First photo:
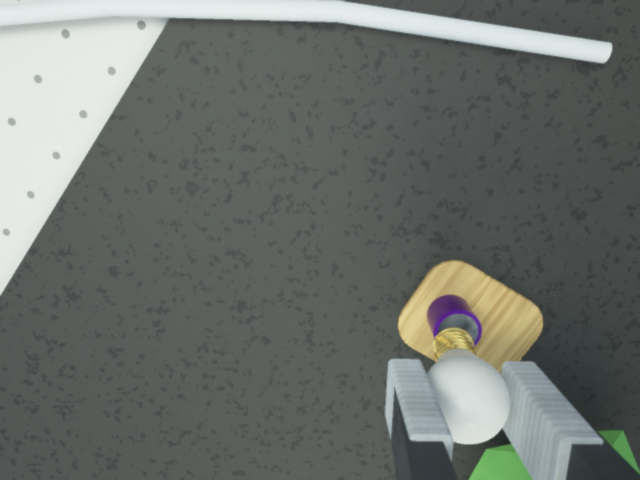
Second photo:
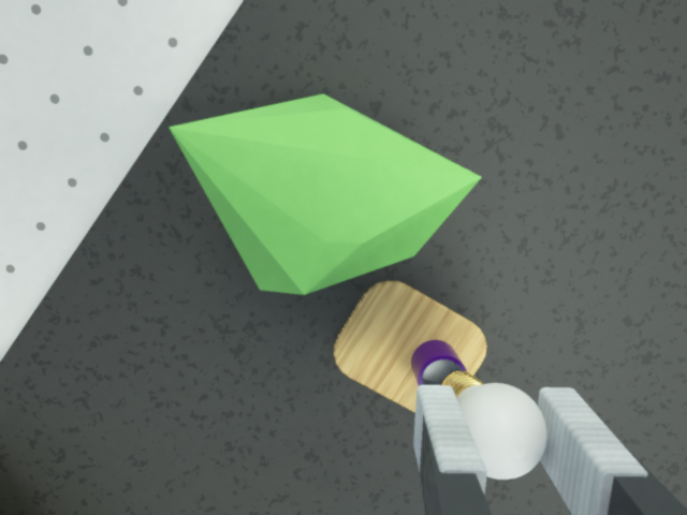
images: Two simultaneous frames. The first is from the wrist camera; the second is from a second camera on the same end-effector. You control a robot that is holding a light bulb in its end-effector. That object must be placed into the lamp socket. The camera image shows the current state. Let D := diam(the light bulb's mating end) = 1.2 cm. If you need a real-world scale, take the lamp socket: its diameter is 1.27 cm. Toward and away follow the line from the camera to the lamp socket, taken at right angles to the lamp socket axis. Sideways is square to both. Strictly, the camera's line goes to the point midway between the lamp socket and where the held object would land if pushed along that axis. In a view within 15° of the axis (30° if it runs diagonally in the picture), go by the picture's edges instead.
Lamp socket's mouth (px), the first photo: (457, 332)
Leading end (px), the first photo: (453, 343)
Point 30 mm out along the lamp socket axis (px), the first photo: (485, 384)
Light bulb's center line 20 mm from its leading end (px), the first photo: (461, 384)
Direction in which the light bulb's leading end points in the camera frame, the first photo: [0.14, -0.35, 0.93]
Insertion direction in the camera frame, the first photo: [0.04, -0.27, 0.96]
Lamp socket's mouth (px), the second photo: (443, 379)
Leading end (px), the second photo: (459, 390)
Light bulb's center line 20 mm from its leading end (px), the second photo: (488, 419)
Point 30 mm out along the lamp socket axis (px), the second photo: (470, 433)
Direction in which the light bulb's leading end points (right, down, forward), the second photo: [-0.14, -0.12, 0.98]
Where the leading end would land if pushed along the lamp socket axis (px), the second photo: (453, 378)
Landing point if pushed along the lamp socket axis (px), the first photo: (448, 332)

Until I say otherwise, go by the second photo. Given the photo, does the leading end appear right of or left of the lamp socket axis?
Right

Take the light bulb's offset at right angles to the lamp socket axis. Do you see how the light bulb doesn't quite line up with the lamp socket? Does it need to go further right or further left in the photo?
It needs to go further left.

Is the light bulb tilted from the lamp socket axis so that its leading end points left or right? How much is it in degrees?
8 deg left

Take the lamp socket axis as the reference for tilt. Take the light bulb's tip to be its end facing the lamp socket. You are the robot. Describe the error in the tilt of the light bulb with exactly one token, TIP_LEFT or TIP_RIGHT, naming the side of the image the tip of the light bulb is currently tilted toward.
TIP_LEFT
